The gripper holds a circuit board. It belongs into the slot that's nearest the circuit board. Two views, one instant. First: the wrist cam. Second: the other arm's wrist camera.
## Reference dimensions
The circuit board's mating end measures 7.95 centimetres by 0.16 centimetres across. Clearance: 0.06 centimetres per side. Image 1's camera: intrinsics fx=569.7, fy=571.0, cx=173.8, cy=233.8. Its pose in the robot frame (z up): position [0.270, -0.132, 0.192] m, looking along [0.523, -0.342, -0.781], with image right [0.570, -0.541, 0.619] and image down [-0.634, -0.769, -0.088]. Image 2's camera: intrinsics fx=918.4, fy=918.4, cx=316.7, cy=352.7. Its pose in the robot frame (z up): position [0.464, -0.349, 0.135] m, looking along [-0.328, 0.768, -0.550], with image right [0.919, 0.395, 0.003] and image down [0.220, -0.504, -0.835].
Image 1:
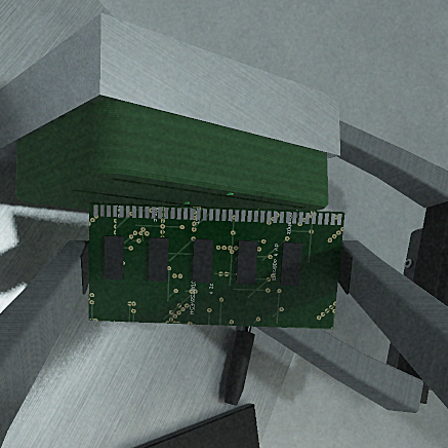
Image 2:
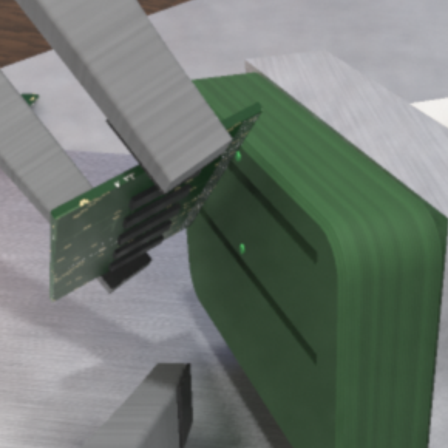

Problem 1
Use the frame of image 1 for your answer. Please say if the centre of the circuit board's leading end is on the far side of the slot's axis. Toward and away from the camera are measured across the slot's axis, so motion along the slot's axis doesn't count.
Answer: No
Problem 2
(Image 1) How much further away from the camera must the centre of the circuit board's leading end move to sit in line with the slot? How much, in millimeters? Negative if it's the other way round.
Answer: 1.1
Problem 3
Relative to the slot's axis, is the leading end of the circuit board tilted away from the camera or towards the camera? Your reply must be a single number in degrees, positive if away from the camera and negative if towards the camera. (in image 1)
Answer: -18
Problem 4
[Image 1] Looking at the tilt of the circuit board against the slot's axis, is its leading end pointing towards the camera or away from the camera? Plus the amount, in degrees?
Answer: Towards, 18 degrees
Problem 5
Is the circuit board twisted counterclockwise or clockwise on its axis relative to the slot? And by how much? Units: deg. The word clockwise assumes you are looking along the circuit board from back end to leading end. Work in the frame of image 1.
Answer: Counterclockwise, 38 degrees
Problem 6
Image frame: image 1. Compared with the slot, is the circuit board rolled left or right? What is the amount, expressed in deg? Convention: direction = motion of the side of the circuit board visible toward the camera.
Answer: Left, 38 degrees
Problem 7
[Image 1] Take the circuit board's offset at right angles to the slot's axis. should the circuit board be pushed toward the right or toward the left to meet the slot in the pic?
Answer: toward the right
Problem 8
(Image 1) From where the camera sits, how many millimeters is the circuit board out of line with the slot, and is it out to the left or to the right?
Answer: 1.1 mm, to the left
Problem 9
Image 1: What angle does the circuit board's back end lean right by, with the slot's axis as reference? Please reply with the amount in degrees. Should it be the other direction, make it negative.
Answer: -3
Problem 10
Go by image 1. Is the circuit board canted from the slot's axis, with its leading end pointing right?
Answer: Yes
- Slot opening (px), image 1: (220, 195)
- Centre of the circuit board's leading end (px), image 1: (217, 207)
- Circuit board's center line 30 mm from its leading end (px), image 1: (212, 299)
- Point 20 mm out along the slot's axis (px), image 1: (221, 258)
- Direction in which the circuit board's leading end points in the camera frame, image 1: [0.04, -0.98, -0.21]
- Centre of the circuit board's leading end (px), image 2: (218, 175)
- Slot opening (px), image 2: (239, 175)
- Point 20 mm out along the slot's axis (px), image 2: (144, 190)
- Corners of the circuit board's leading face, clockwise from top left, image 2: (256, 104), (261, 113), (192, 223), (189, 217)
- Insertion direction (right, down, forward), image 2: [0.92, -0.21, 0.33]
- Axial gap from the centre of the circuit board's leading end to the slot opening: 4.0 mm
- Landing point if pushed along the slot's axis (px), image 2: (237, 172)
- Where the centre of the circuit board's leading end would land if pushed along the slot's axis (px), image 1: (216, 194)
